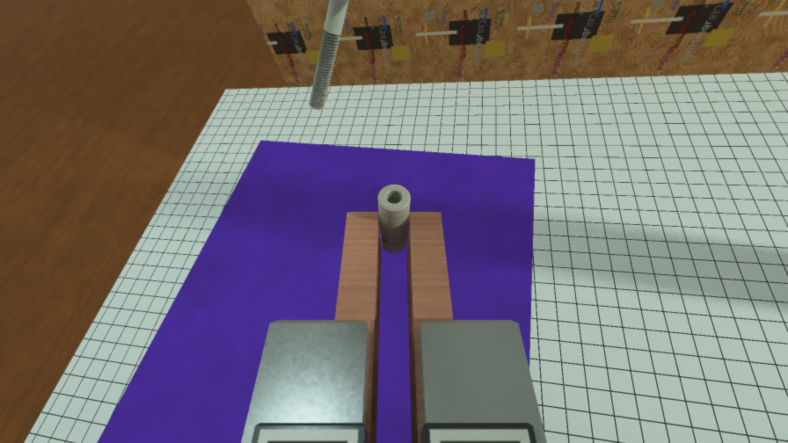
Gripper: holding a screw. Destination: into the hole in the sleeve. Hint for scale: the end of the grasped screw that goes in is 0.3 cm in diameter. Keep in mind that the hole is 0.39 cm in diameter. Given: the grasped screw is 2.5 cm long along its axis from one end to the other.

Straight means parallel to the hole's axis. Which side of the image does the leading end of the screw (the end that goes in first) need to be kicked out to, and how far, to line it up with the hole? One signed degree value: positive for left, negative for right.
-22°
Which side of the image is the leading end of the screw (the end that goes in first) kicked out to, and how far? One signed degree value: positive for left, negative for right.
22°
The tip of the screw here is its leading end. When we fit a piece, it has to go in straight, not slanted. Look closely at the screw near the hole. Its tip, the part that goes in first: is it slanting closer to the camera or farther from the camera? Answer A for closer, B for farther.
A
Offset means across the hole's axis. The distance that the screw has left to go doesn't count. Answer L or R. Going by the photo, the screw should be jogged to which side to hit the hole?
R
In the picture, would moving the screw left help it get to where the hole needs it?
No
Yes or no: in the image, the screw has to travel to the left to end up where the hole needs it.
No
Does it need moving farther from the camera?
No.
